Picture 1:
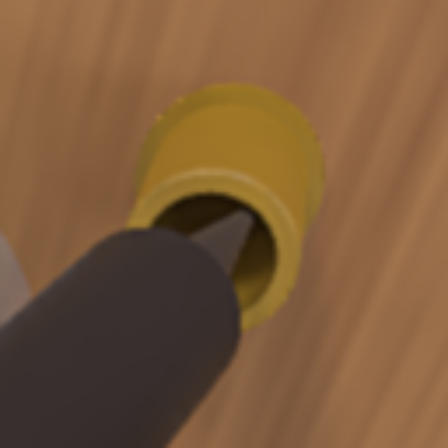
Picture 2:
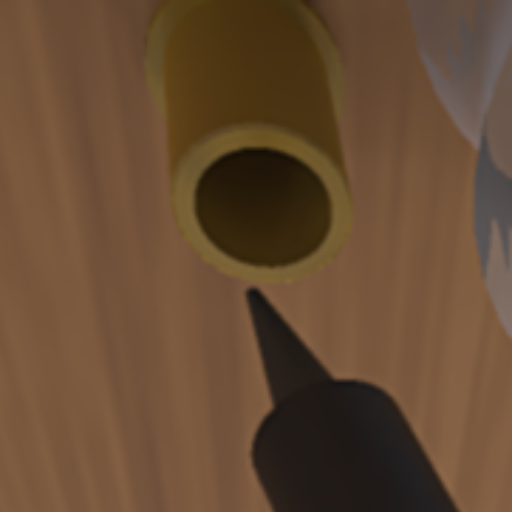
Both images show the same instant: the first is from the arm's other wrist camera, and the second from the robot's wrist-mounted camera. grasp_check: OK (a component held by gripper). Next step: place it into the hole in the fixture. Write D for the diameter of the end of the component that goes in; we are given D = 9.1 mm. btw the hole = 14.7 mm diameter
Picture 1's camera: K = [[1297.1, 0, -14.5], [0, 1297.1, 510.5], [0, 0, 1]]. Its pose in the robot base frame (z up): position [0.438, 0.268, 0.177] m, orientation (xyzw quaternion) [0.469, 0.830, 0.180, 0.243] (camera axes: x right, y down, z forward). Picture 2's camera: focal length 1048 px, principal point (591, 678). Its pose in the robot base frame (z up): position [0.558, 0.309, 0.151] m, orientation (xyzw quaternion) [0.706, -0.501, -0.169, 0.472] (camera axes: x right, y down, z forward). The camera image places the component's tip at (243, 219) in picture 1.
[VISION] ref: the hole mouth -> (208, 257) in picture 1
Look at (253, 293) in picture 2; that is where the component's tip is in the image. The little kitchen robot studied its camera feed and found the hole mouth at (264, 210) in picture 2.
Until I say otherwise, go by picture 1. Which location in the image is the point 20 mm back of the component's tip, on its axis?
(175, 291)
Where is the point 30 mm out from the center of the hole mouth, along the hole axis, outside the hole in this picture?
(177, 381)
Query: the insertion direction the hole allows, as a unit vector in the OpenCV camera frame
[0.23, -0.53, 0.82]
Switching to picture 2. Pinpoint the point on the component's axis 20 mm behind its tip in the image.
(311, 407)
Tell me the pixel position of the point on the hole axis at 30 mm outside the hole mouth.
(289, 402)
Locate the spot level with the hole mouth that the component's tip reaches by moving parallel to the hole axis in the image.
(249, 264)
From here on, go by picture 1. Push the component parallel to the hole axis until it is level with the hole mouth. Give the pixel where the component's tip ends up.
(246, 203)
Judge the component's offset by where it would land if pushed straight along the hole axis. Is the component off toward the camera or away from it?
toward
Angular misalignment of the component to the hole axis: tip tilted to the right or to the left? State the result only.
right
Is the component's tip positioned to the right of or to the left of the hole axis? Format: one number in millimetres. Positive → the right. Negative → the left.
3
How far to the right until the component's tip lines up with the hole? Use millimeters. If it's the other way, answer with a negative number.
-3
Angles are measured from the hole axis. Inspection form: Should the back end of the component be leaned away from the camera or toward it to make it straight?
The back end should be leaned 2° toward the camera.
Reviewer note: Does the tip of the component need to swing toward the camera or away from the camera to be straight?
The tip needs to swing 2° away from the camera.
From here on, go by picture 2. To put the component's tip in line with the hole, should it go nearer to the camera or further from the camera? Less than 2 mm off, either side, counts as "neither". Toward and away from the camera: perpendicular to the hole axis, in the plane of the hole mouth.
nearer
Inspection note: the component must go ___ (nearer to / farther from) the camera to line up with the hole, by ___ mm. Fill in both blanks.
Nearer to, 7 mm
